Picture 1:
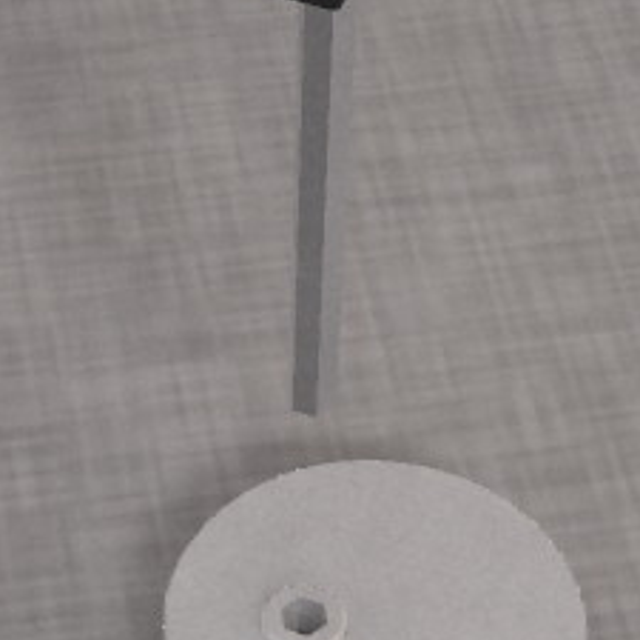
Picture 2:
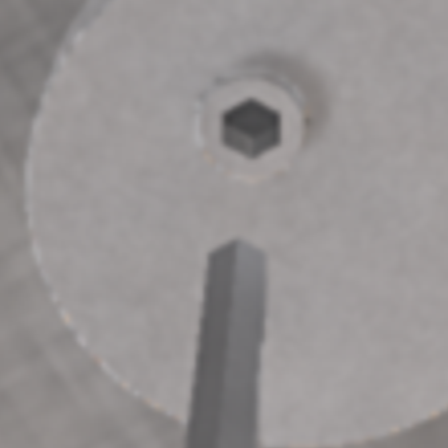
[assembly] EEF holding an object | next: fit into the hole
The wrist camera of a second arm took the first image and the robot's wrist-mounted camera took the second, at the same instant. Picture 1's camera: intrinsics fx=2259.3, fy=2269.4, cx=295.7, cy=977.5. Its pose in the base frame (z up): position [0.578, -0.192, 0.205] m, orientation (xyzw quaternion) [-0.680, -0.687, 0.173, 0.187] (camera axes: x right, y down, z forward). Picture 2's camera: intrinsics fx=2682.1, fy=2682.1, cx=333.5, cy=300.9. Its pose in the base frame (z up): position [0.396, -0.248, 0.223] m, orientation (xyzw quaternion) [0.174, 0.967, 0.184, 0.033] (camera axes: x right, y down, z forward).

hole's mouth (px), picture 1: (304, 616)
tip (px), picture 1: (312, 401)
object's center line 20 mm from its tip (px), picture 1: (318, 235)
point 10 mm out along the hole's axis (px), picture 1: (306, 554)
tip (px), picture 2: (238, 267)
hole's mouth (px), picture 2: (251, 128)
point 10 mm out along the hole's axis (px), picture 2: (247, 167)
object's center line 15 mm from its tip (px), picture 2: (230, 348)
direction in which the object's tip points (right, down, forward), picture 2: [0.00, -0.37, 0.93]
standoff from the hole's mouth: 32 mm
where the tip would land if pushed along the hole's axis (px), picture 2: (251, 128)
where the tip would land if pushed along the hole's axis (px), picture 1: (303, 616)
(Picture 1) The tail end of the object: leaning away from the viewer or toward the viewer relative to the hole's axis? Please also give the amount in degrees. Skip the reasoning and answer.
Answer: 0°
